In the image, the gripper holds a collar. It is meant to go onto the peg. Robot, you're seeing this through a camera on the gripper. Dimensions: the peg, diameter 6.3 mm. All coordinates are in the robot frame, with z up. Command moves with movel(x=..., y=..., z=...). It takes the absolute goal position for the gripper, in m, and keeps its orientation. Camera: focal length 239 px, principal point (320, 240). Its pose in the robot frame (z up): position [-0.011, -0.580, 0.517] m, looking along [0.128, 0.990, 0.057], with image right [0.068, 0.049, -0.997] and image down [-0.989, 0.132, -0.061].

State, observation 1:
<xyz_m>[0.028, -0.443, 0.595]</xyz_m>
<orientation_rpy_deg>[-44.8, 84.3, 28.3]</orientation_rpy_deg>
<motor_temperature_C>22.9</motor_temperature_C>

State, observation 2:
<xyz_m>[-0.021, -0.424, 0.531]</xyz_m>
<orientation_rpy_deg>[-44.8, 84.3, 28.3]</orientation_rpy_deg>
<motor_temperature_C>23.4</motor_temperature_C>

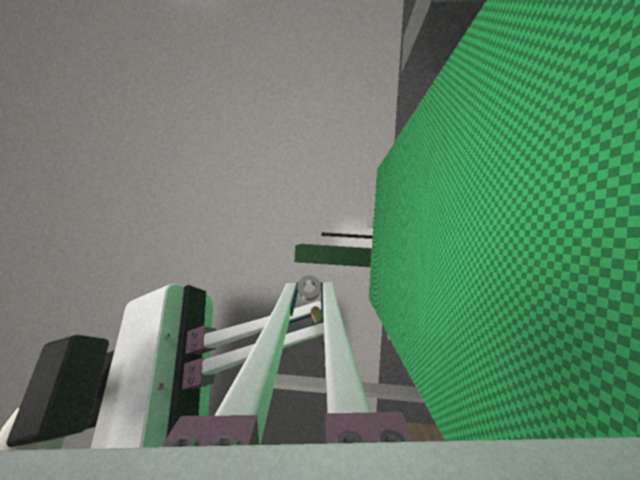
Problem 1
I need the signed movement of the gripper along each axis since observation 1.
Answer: [-0.049, 0.019, -0.064]
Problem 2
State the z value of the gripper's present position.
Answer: 0.531 m
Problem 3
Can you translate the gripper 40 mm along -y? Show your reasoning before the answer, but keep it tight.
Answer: Now at [-0.021, -0.424, 0.531]
Move by [0.000, -0.040, 0.000]
x: -0.021 + 0.000 = -0.021
y: -0.424 - 0.040 = -0.464
z: 0.531 + 0.000 = 0.531
So: movel(x=-0.021, y=-0.464, z=0.531)
